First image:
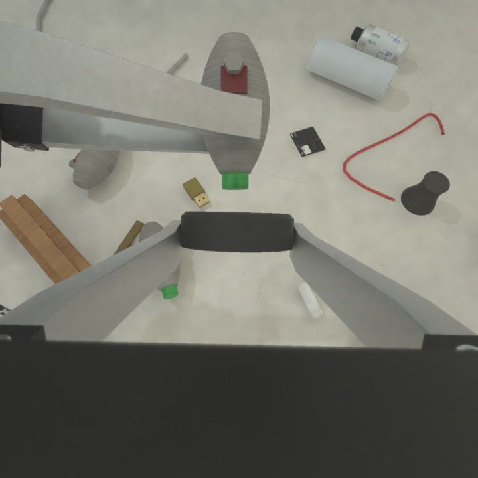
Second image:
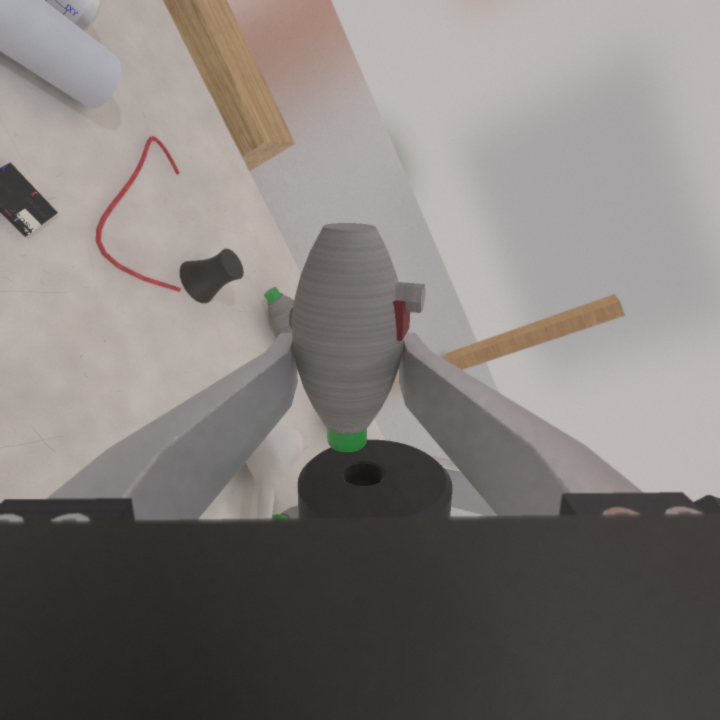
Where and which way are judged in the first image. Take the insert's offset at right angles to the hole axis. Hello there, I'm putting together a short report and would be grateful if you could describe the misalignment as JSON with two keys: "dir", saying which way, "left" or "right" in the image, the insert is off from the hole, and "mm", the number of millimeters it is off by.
{"dir": "left", "mm": 1.1}

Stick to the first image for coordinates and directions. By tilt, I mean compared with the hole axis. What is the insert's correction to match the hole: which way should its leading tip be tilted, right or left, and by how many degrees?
Left, 2 degrees

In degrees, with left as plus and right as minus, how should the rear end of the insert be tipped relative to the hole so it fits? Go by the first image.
-2°

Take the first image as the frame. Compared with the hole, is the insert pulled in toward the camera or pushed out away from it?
Pushed out

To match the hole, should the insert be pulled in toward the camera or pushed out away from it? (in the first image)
Pulled in

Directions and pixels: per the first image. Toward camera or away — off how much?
5.6 mm away from the camera.
